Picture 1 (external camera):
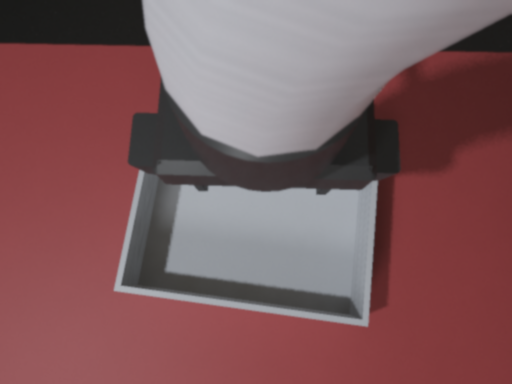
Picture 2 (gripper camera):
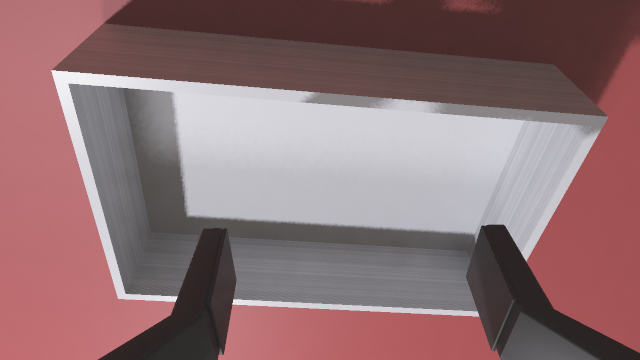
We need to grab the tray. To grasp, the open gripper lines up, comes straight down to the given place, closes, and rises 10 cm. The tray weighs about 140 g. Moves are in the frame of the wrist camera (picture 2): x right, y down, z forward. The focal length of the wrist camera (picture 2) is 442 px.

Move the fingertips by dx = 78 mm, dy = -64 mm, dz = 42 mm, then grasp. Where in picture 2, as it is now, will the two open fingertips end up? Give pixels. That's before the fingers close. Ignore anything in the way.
(458, 69) and (639, 67)

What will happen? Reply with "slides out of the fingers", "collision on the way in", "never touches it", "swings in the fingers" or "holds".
collision on the way in
